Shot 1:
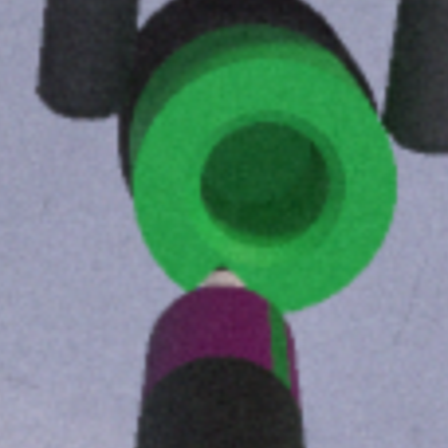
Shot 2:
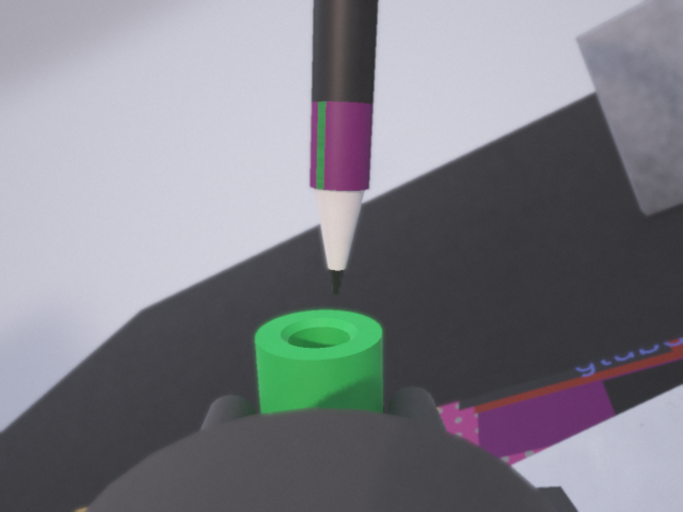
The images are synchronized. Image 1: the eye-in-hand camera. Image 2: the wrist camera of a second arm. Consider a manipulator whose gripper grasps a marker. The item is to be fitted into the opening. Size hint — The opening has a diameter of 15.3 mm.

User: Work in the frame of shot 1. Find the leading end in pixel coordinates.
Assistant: (222, 270)

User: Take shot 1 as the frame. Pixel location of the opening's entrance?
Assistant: (266, 189)

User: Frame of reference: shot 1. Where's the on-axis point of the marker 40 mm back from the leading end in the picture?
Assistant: (220, 404)

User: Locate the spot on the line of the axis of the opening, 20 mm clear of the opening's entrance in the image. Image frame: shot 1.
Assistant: (282, 239)

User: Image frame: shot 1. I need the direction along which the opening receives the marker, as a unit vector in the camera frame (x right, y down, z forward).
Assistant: [-0.10, -0.21, 0.97]

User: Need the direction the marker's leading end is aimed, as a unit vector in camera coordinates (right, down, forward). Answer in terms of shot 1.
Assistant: [-0.03, -0.21, 0.98]

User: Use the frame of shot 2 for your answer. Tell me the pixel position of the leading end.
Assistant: (336, 293)

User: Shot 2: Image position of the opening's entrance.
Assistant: (318, 331)

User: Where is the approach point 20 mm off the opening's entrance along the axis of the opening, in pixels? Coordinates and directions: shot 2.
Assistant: (315, 252)

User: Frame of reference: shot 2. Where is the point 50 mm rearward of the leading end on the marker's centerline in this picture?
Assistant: (342, 89)

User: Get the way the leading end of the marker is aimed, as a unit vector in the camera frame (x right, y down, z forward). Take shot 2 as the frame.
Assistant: [-0.03, 0.97, 0.23]

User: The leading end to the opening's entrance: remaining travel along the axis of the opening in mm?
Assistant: 7.0 mm

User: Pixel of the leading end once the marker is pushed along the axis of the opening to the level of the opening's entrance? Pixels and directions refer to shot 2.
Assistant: (336, 319)

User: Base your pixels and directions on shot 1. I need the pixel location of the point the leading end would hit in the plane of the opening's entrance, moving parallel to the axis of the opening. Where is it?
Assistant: (218, 252)

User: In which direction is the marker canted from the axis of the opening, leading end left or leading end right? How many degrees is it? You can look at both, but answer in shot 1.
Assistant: right, 4°

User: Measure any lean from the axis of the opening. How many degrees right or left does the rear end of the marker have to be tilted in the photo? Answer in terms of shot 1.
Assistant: 4° right.

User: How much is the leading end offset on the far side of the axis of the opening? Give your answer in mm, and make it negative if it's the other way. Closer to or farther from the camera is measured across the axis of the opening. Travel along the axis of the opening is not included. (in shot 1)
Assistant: 5.9

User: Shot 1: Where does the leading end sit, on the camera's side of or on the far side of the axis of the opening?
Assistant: far side

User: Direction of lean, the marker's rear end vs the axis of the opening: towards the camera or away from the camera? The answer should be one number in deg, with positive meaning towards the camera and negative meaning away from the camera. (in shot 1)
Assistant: 1

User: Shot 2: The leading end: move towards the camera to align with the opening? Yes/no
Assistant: yes
